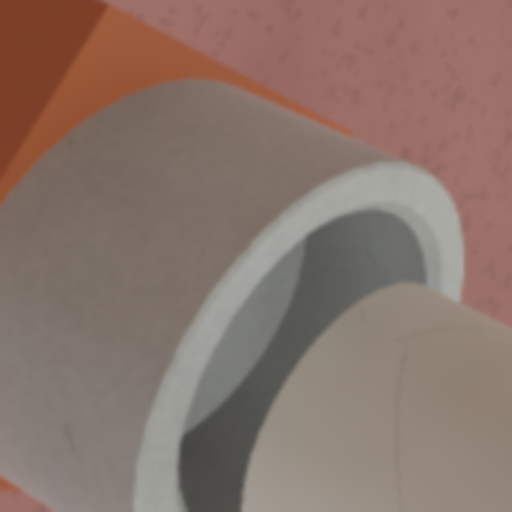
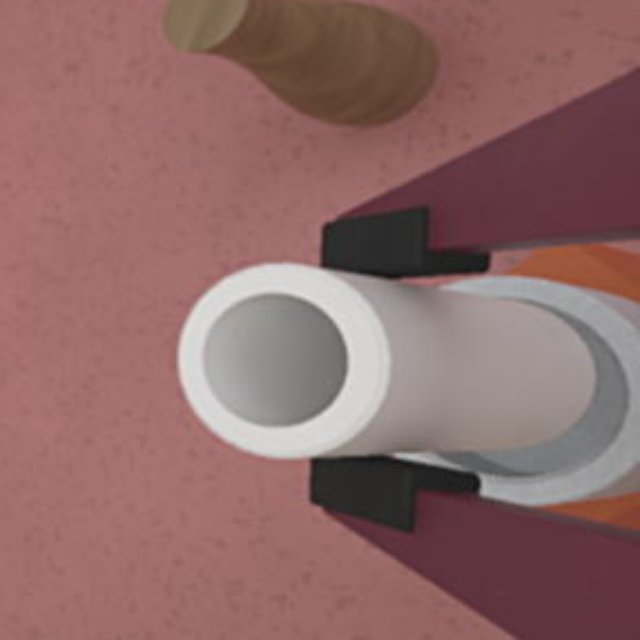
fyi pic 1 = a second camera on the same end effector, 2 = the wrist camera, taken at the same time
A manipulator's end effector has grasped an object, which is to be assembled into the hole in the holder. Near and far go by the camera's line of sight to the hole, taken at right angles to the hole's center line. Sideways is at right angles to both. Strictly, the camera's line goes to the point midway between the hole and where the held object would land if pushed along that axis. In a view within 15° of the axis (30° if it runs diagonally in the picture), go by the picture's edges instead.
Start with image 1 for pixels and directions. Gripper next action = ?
Move the object 2.0 mm up in the image and 1.7 mm closer to the camera. Then guide it straight in.
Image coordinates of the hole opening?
[323, 374]
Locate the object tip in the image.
[355, 422]
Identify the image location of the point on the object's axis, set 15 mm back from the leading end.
[496, 500]
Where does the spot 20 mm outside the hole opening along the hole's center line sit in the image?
[511, 475]
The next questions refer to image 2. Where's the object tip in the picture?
[488, 373]
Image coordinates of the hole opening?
[494, 389]
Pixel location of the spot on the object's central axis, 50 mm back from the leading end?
[322, 363]
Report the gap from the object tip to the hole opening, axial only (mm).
4.1 mm
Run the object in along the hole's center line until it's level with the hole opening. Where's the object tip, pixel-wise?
[499, 373]
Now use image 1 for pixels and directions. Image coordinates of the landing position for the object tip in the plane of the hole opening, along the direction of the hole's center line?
[319, 402]
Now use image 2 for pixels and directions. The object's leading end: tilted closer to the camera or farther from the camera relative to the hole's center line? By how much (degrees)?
0°
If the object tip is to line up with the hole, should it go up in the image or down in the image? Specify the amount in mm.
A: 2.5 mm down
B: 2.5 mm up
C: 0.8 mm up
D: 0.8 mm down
A
